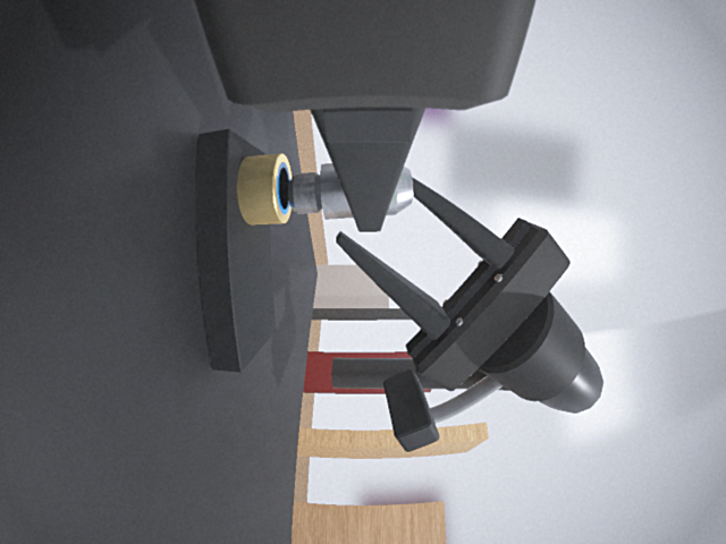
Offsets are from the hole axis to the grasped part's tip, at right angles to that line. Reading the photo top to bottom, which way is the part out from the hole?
Toward the bottom
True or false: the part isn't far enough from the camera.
False
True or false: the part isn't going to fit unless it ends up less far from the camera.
True
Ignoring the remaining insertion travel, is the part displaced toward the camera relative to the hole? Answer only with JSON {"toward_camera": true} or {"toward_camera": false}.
{"toward_camera": false}
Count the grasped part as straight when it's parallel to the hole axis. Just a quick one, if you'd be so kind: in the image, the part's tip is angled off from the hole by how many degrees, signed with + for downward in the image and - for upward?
+3°
